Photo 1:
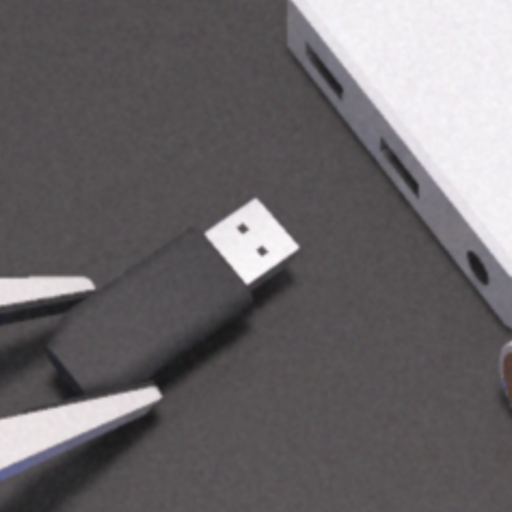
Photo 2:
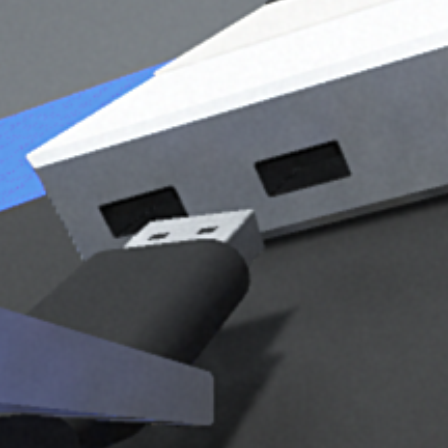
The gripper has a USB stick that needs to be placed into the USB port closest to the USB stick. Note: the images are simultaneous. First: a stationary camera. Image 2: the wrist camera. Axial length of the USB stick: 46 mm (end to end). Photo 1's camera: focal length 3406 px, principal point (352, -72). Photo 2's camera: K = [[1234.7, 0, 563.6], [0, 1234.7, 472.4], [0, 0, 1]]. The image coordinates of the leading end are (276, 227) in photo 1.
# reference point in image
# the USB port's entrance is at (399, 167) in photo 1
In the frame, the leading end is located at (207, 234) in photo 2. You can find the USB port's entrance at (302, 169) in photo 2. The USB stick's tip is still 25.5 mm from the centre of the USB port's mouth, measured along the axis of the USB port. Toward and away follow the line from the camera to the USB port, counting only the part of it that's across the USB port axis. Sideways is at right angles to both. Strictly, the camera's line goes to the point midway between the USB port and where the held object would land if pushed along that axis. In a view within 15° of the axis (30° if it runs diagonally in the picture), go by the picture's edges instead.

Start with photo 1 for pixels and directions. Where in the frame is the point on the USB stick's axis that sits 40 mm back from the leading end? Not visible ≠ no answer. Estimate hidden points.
(92, 355)
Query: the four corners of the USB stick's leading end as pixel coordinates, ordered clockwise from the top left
(256, 196), (300, 247), (297, 259), (253, 208)
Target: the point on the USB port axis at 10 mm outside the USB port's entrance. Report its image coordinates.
(351, 193)
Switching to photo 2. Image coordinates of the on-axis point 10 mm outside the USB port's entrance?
(270, 198)
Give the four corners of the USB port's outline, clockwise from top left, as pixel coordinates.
(252, 162), (337, 138), (352, 176), (268, 198)
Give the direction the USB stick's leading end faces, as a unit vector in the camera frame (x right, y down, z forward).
[0.08, -0.51, 0.85]
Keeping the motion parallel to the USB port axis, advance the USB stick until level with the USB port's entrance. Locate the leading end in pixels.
(296, 154)
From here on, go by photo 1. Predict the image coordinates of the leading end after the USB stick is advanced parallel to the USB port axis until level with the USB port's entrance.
(400, 161)
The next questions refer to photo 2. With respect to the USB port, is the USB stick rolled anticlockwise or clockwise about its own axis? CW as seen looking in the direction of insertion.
clockwise
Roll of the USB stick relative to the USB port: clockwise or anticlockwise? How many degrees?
clockwise, 9.1 deg
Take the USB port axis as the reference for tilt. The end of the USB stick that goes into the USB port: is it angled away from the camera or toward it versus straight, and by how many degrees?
Away from the camera, 7.0°
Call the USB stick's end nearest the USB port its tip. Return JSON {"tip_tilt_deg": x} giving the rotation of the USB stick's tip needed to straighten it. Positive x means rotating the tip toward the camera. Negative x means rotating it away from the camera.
{"tip_tilt_deg": 7.0}
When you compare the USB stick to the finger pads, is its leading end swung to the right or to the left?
left
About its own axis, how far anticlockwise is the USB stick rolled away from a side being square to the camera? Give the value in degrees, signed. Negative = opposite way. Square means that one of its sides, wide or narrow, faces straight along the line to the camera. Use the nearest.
-34.9
